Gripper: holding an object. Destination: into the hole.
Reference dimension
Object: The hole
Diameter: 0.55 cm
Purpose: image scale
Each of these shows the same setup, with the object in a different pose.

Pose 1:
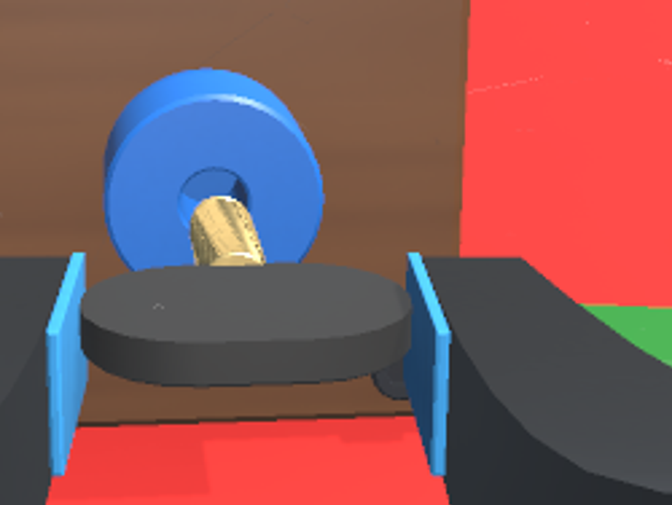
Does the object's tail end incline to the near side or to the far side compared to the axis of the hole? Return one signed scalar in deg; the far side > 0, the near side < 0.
0
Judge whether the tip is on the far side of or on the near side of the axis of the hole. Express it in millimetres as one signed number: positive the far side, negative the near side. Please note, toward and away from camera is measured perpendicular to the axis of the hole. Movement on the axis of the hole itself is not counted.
+0.1
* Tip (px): (220, 225)
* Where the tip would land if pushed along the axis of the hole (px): (214, 204)

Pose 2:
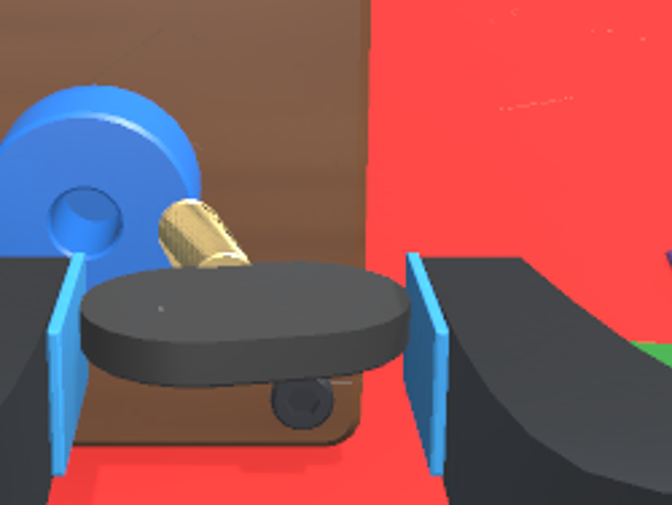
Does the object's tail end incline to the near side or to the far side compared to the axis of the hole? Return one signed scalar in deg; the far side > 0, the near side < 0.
-3
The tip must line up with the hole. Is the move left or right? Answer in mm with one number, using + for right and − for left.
-8.0
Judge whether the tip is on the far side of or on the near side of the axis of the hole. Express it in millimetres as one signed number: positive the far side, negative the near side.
-2.2
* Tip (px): (188, 228)
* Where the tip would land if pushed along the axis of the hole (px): (189, 218)

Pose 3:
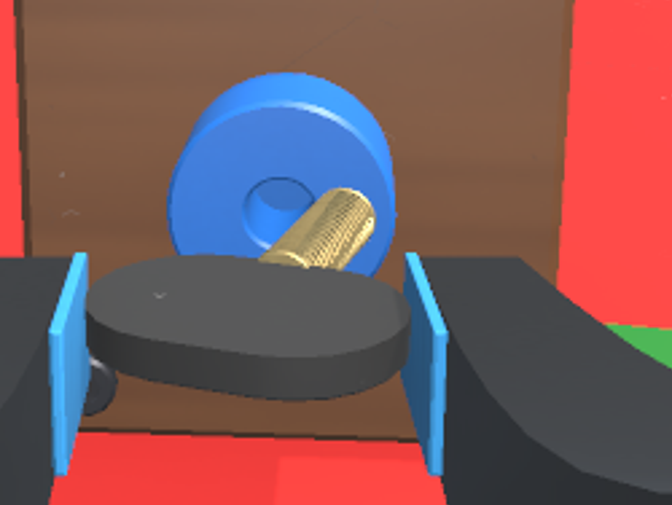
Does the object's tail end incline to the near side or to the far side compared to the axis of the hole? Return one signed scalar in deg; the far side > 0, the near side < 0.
+4
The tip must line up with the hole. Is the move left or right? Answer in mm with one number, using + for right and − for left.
-5.1
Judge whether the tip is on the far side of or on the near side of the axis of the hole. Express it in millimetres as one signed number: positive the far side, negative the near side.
-0.8
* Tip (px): (346, 217)
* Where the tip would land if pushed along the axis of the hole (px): (346, 210)

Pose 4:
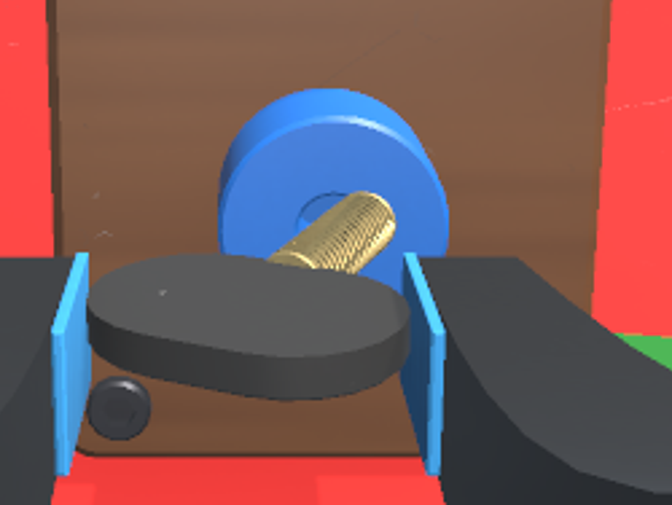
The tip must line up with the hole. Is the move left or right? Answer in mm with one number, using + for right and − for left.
-2.7
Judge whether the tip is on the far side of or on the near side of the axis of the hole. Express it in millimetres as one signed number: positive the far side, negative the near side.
-0.5
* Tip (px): (367, 221)
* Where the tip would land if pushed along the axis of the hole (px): (365, 216)

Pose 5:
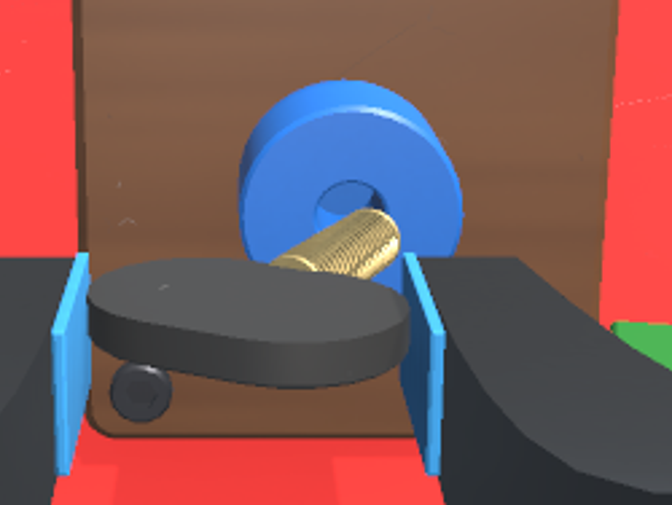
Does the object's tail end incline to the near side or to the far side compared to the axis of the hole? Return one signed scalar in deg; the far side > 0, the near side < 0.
-9
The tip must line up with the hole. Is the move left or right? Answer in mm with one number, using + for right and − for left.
-1.1
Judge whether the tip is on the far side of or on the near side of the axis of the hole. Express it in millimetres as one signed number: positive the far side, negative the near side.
+0.5
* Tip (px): (372, 238)
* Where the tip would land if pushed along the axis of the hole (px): (365, 218)

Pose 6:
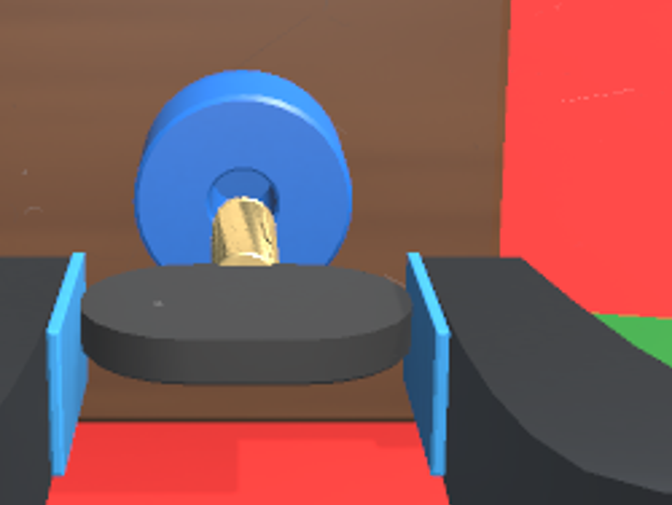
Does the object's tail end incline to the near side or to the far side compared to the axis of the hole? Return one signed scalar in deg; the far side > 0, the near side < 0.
0
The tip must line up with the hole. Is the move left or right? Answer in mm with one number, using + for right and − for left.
0.0
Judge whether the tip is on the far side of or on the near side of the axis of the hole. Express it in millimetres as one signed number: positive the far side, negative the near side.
0.0
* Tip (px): (243, 226)
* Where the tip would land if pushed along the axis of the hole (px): (243, 203)
